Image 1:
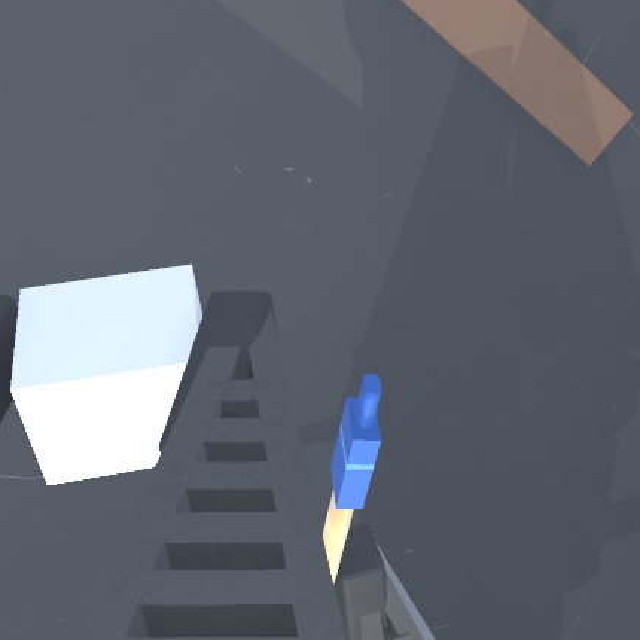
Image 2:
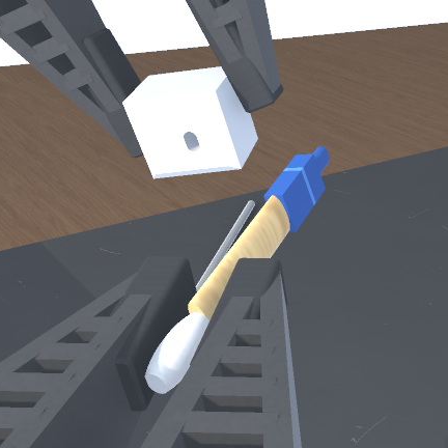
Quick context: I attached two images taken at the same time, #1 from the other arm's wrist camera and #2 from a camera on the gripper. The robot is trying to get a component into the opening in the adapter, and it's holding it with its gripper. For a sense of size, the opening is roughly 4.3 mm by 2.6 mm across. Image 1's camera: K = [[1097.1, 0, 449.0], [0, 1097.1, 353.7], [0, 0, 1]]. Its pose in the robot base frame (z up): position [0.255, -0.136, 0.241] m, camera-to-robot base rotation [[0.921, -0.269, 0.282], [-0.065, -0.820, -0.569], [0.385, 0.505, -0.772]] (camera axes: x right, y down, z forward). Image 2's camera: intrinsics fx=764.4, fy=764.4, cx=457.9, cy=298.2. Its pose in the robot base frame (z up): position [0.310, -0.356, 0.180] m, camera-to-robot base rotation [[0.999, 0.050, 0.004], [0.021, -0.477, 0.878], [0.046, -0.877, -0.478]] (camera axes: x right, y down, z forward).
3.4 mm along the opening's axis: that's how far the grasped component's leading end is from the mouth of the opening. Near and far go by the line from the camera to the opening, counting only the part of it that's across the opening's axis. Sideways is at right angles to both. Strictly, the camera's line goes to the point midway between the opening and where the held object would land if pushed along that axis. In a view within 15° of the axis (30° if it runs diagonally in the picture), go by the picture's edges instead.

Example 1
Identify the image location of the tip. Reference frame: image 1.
(372, 383)
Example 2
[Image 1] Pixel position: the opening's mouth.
(155, 422)
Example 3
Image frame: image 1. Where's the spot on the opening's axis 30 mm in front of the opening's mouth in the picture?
(198, 578)
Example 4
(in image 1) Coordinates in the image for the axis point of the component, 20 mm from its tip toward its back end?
(346, 486)
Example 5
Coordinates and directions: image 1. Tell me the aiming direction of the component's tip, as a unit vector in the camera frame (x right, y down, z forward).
[0.22, -0.72, -0.66]
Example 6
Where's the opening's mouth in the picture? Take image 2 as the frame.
(191, 141)
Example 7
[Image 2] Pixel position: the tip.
(323, 154)
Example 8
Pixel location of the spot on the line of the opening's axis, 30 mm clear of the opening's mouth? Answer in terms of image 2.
(135, 221)
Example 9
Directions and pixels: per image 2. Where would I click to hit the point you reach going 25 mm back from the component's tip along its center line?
(268, 230)
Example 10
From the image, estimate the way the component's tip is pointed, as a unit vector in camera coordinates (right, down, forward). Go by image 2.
[0.24, -0.64, 0.73]
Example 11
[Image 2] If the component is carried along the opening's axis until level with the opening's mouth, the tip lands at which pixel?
(326, 146)
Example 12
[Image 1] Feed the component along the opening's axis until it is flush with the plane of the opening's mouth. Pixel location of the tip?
(370, 363)
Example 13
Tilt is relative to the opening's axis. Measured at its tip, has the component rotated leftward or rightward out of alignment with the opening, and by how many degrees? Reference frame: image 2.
Rightward, 8°
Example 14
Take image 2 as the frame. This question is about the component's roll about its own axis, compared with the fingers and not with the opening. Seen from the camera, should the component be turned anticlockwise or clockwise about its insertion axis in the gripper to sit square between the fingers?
Clockwise
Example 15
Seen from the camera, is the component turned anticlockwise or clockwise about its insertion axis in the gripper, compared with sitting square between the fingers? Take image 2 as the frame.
Anticlockwise
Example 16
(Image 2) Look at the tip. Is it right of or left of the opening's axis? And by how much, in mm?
22.3 mm right
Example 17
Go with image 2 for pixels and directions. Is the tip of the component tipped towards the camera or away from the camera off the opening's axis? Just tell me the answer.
Towards
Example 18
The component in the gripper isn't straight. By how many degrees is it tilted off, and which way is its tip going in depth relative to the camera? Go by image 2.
11°, tip toward the camera
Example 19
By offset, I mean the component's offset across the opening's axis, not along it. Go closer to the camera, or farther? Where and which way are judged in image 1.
Closer.
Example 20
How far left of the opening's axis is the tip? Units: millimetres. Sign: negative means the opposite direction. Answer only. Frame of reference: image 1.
-26.0
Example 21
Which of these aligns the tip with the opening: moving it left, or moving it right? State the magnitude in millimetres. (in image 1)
26.0 mm left
